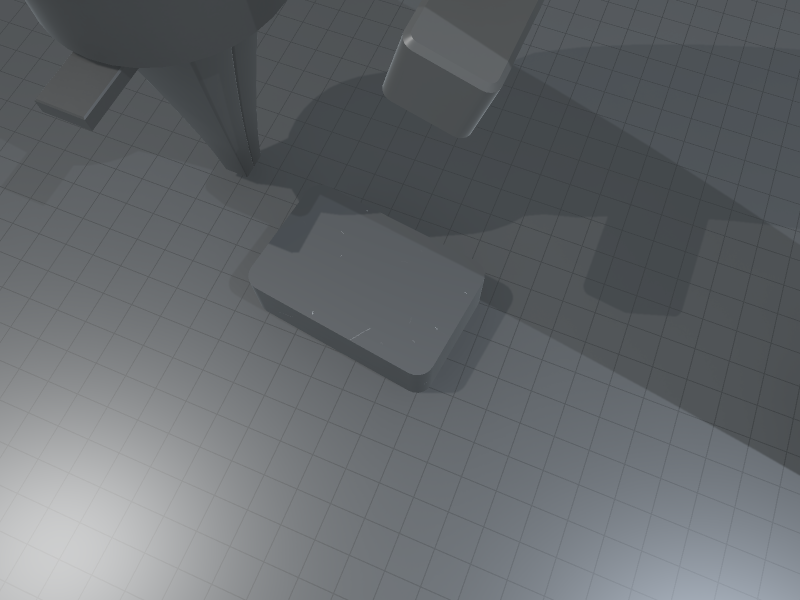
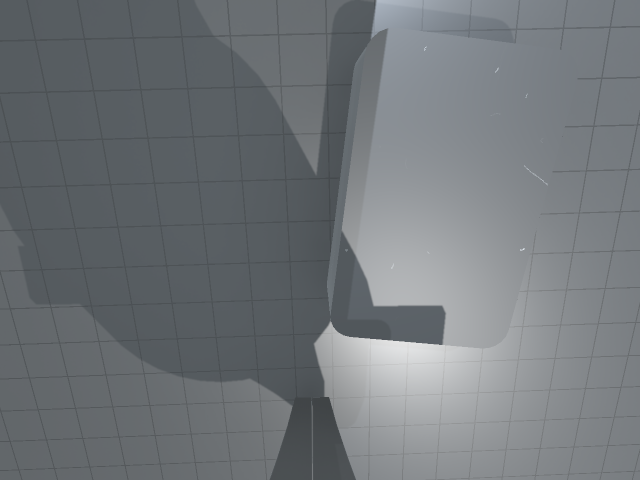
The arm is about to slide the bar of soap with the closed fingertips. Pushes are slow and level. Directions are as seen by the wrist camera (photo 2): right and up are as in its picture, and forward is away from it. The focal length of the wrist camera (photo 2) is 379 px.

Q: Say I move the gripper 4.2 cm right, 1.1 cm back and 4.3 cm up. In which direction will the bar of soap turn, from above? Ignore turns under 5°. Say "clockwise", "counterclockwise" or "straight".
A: counterclockwise
